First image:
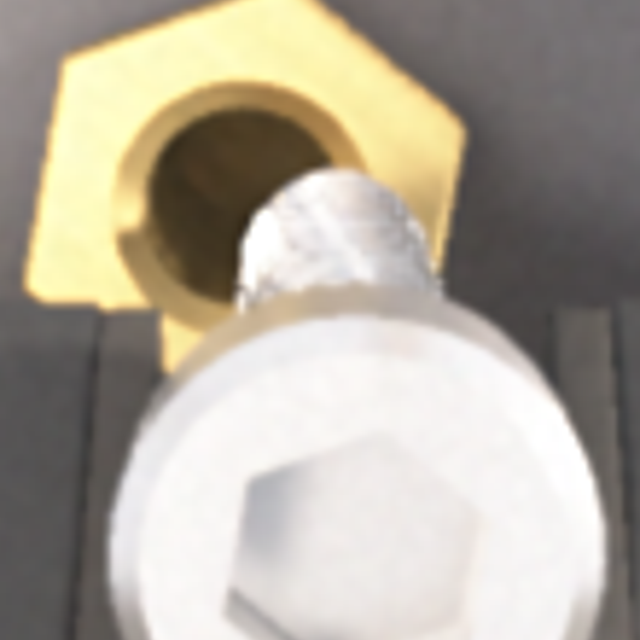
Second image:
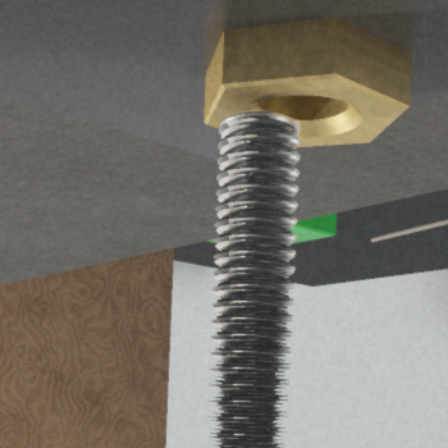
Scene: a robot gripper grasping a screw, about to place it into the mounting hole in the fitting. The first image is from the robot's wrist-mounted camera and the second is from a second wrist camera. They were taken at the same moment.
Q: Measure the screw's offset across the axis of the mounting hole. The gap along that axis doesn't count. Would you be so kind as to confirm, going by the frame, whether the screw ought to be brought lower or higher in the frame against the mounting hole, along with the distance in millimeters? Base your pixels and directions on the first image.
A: Higher, 2.4 mm
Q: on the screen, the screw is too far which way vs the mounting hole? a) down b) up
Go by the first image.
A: a
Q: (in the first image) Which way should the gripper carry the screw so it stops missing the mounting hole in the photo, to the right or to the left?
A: It should carry it to the left.
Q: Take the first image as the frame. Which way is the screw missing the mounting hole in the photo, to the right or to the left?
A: It's missing it to the right.
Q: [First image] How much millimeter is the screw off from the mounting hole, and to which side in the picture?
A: 5.3 mm to the right
